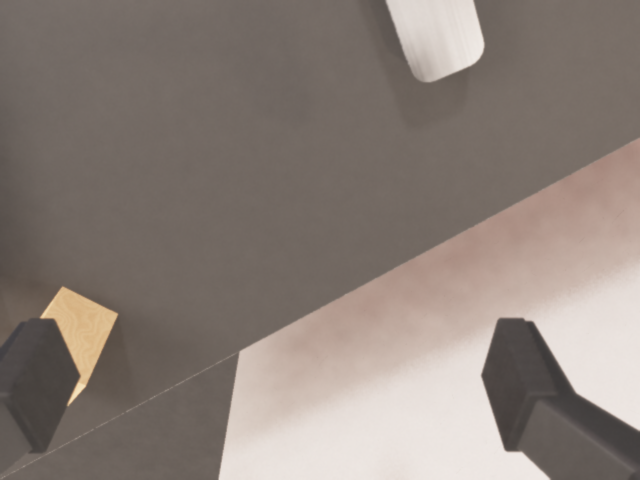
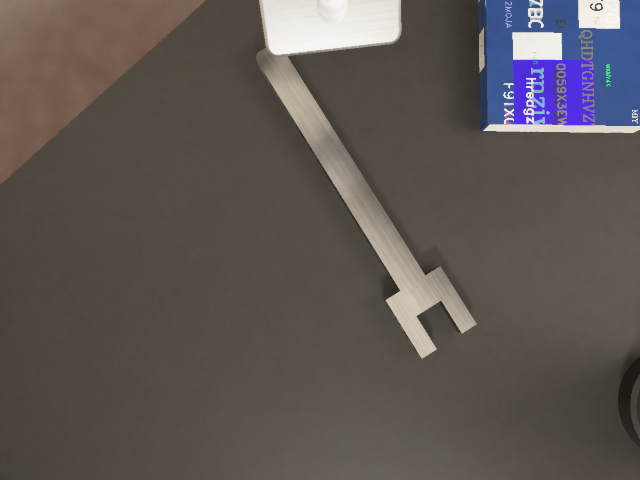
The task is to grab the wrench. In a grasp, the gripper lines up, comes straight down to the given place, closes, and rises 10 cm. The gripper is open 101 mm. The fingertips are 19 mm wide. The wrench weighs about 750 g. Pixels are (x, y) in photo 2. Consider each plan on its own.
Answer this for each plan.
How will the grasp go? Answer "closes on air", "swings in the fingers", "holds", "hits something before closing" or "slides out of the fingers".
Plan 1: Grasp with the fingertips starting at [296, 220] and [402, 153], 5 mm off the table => holds
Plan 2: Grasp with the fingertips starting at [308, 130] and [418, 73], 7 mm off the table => hits something before closing
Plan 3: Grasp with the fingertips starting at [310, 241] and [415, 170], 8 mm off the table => holds
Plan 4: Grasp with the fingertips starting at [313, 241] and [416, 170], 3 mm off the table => holds
